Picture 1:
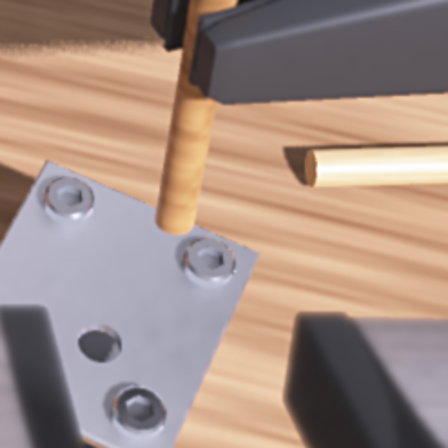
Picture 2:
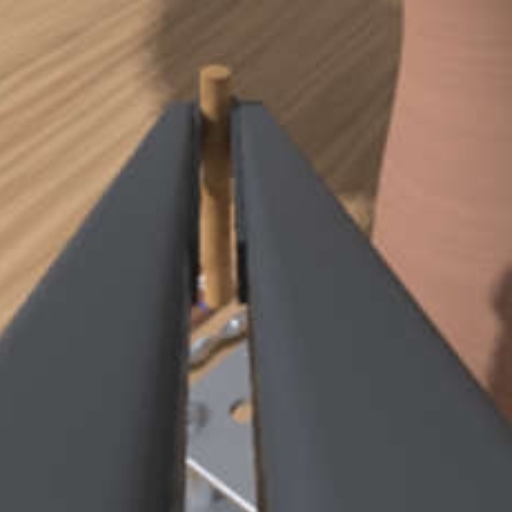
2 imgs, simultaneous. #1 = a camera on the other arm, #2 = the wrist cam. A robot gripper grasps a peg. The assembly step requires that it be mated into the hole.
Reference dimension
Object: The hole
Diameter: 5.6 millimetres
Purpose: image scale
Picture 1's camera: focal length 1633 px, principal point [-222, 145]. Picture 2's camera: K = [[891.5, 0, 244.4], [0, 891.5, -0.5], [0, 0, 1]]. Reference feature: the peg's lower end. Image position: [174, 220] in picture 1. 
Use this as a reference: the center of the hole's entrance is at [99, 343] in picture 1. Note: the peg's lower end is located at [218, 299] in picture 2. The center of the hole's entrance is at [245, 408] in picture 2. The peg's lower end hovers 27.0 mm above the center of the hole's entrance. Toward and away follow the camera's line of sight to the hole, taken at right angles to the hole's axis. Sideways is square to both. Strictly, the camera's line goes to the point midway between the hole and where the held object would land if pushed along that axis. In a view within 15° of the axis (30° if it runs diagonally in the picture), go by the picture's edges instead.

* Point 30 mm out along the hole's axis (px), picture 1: [142, 219]
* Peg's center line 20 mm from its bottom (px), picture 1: [196, 96]
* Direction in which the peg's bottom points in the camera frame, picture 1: [0.06, 0.69, 0.72]
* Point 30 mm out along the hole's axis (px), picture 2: [213, 266]
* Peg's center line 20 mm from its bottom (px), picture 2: [217, 189]
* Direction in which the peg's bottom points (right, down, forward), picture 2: [0.00, 0.94, 0.33]
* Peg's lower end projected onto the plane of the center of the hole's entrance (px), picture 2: [247, 430]
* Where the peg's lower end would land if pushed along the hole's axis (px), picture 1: [132, 330]
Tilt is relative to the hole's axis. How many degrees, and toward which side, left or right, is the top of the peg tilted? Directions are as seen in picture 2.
10 degrees, right
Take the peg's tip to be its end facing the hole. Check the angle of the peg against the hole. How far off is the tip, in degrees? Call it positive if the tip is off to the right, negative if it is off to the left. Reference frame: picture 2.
-10°
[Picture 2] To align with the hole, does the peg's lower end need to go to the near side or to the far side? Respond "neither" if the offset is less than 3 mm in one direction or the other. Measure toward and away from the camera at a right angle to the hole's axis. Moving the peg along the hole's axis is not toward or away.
Far side
